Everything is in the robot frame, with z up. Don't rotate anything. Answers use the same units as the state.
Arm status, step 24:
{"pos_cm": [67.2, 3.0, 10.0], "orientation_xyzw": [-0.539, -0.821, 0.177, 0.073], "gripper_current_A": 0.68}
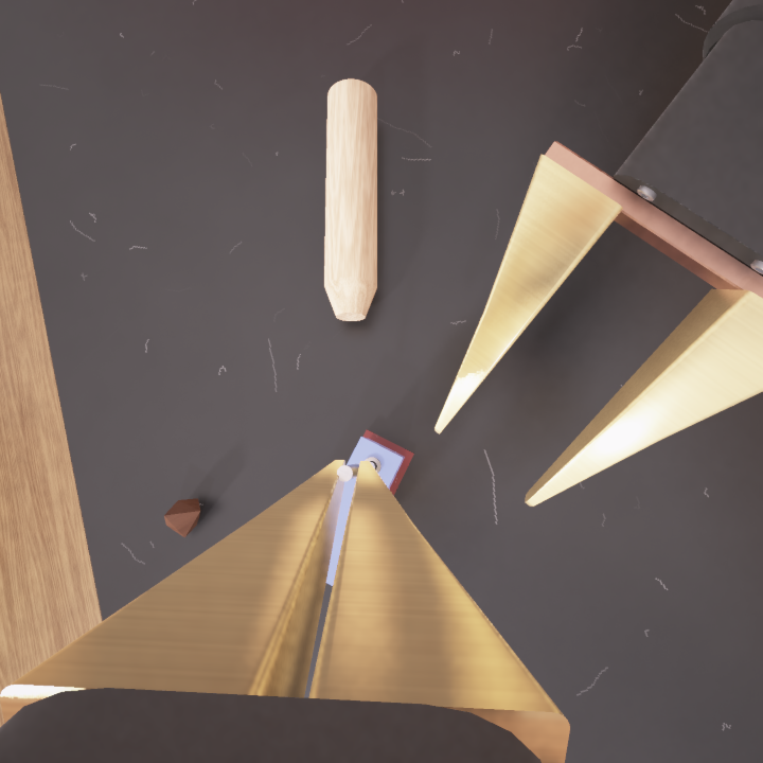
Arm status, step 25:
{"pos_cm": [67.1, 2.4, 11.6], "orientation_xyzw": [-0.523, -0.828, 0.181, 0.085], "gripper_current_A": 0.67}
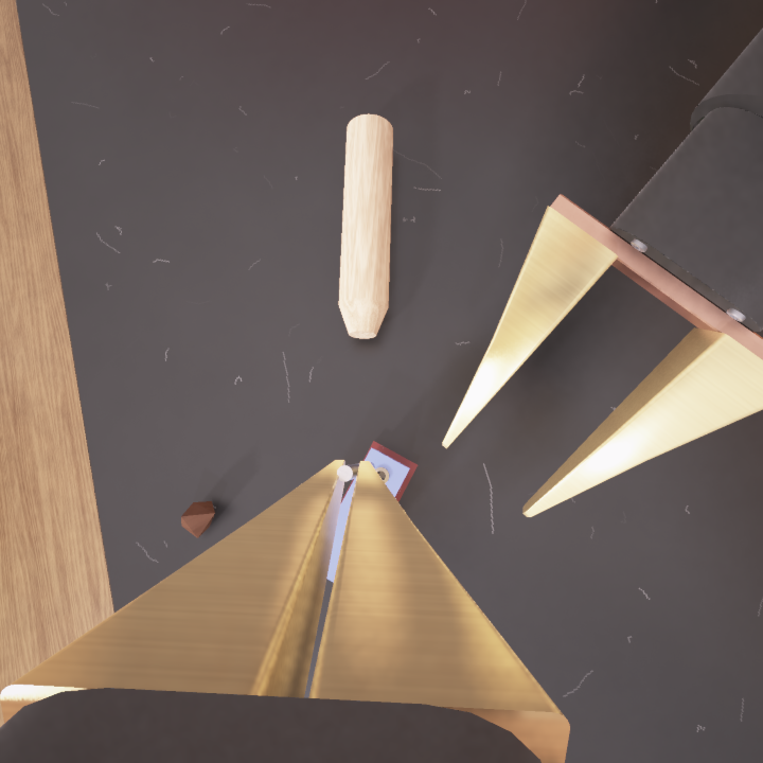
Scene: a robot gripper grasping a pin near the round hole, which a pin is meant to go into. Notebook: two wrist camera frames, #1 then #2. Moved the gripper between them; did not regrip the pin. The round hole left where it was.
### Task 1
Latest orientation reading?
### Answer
[-0.523, -0.828, 0.181, 0.085]
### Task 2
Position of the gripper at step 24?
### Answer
[67.2, 3.0, 10.0]
